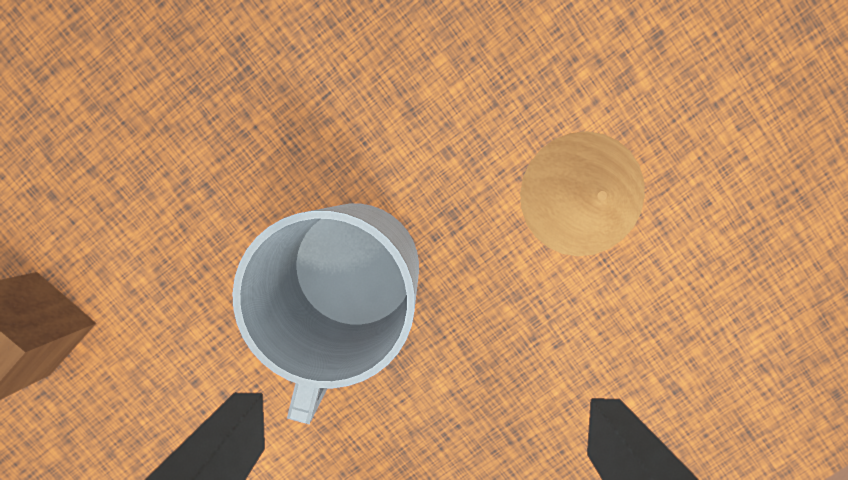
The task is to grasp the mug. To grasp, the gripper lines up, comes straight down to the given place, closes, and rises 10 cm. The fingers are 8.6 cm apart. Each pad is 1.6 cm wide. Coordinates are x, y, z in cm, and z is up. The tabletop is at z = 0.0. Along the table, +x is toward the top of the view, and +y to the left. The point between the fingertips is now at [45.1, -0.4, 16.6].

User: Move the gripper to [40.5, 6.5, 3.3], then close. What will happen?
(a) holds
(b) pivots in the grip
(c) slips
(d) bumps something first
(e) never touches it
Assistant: a

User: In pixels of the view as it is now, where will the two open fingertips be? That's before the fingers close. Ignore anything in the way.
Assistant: [240, 368] and [383, 370]

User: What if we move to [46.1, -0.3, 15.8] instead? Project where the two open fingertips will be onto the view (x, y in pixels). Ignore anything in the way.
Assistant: [270, 370] and [575, 375]

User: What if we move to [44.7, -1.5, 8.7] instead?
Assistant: [358, 333] and [547, 335]

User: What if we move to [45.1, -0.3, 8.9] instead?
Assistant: [329, 326] and [520, 328]

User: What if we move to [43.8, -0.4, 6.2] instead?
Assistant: [344, 331] and [510, 333]
